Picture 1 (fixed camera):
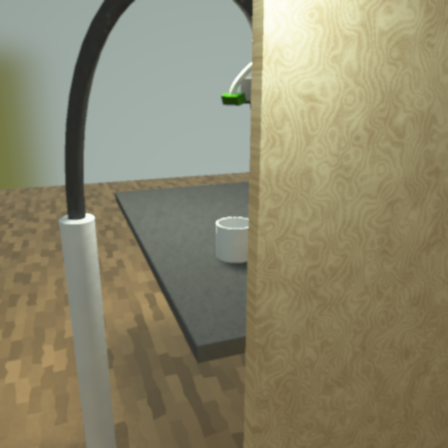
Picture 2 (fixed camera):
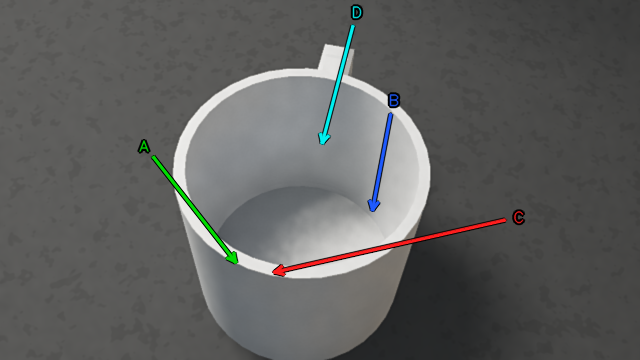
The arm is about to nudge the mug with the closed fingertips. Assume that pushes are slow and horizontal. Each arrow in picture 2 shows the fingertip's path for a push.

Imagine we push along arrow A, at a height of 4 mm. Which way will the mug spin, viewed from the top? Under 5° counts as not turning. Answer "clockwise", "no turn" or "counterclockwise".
counterclockwise
